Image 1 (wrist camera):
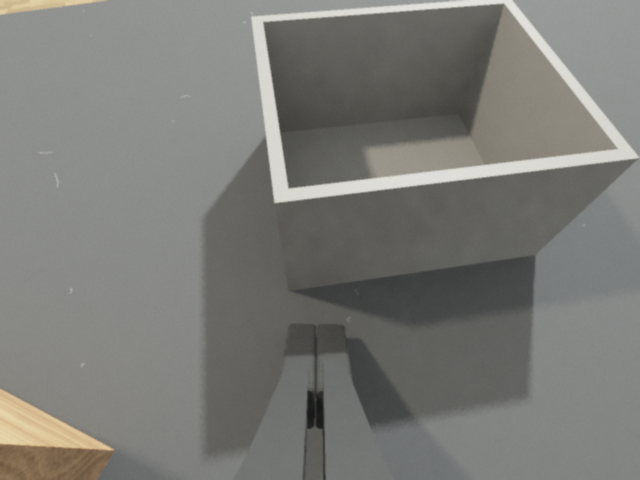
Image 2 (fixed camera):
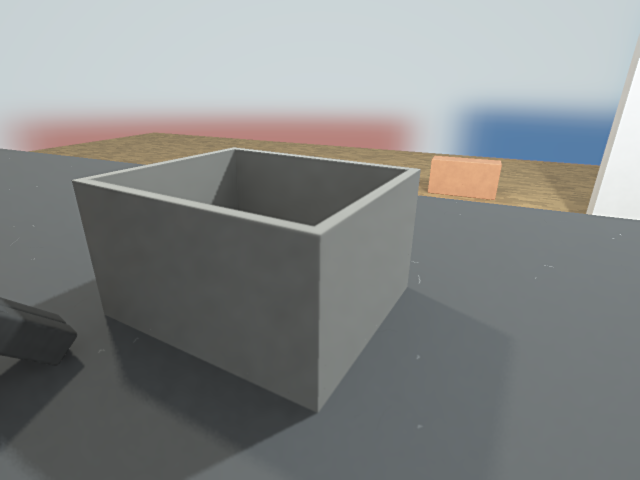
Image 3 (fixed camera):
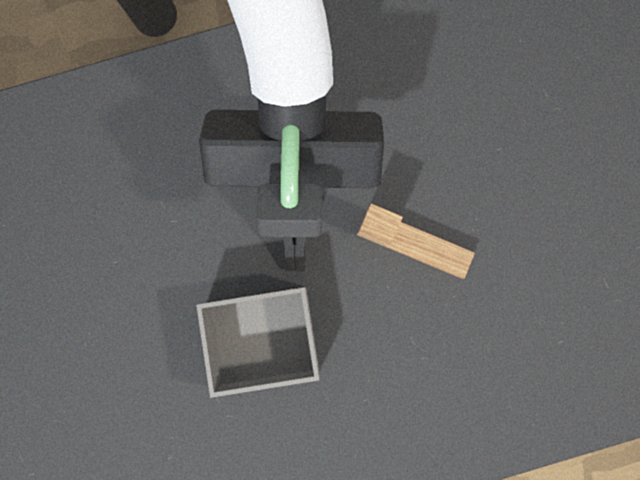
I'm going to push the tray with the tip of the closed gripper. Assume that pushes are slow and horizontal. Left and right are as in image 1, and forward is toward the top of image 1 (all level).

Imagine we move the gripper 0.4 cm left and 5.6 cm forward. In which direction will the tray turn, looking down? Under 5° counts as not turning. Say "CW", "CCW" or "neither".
CW
